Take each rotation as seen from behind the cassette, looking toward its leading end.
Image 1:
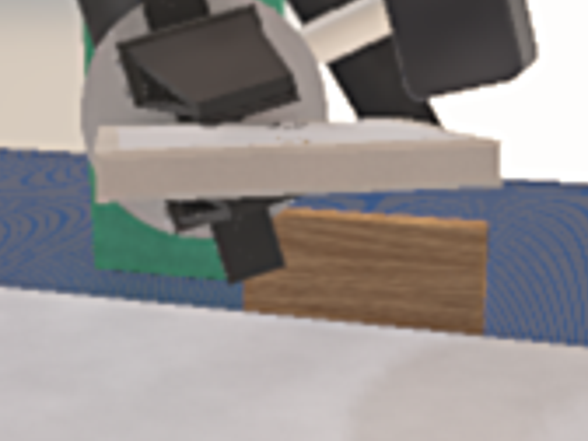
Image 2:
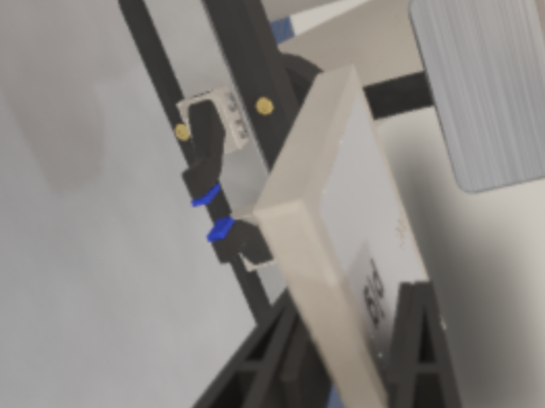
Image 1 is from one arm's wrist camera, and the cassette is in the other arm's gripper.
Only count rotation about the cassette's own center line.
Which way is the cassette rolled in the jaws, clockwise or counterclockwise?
Counterclockwise
